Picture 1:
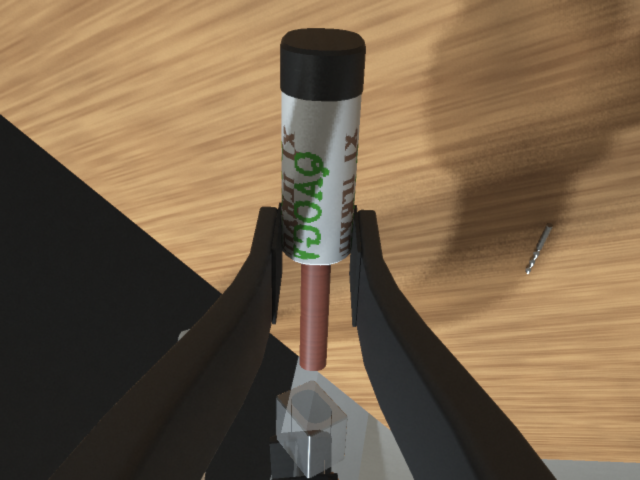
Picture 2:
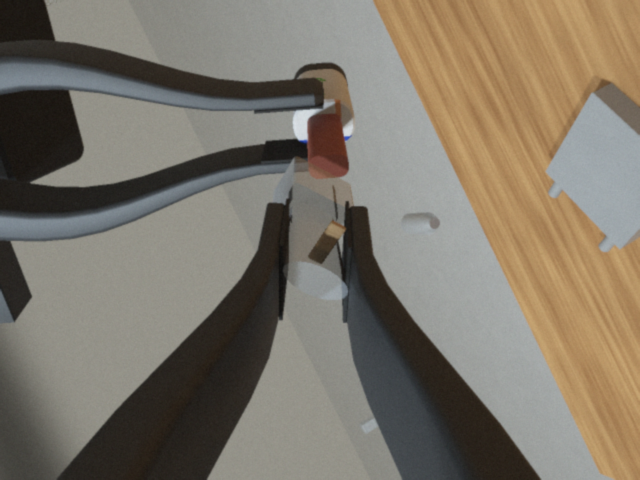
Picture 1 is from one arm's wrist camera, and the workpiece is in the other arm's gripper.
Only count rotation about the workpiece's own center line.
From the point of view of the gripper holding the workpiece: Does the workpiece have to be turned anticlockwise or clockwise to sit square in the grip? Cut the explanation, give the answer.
Anticlockwise
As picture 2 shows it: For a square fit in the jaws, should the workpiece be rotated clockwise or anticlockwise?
Anticlockwise
